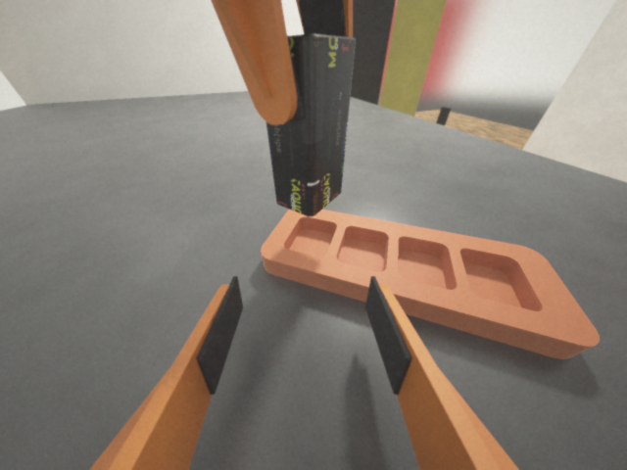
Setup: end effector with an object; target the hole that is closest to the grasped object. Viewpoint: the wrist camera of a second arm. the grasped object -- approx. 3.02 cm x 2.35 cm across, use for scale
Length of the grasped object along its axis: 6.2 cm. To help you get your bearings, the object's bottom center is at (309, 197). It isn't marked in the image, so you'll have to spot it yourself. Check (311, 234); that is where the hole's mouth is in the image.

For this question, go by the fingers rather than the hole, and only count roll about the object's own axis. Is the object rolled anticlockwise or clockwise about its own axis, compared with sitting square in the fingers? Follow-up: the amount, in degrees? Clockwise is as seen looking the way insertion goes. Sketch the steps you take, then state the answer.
Across its bottom, its midline runs from (293, 191) to (328, 204)
Square in the fingers, that would run from (293, 191) to (328, 203)
So it's rolled about 1° clockwise
=> clockwise, 1°

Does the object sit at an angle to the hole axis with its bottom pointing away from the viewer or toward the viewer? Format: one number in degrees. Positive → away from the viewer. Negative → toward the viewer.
0

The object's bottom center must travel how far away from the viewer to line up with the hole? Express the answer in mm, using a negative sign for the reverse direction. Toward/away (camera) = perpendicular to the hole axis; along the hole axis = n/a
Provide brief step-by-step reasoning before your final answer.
Bottom at (309, 197), hole at (311, 234)
Gap along the axis ≈ 28.4 mm
Pushed straight in, it lands at (310, 237)
Its miss has a component of 2.9 px toward the viewer
Scale that way ≈ 1.08 px/mm
Offset = 2.9 / 1.08 = 2.7 mm
=> 2.7

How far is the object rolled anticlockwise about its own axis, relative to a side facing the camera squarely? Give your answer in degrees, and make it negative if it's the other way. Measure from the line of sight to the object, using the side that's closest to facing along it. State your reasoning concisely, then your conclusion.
Across its bottom, its midline runs from (293, 191) to (328, 204)
Square to the camera, that would run from (288, 197) to (331, 197)
So it's rolled about 35° clockwise
=> -35

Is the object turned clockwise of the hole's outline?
Yes.

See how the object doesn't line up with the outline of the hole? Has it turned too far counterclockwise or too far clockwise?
clockwise

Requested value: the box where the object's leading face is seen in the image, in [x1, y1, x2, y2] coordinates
[275, 181, 341, 218]

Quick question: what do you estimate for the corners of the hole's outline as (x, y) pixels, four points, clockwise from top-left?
(301, 215), (338, 223), (324, 258), (281, 247)

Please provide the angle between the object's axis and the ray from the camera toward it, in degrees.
59°

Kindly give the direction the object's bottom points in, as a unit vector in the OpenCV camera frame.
[0.03, 0.78, 0.63]
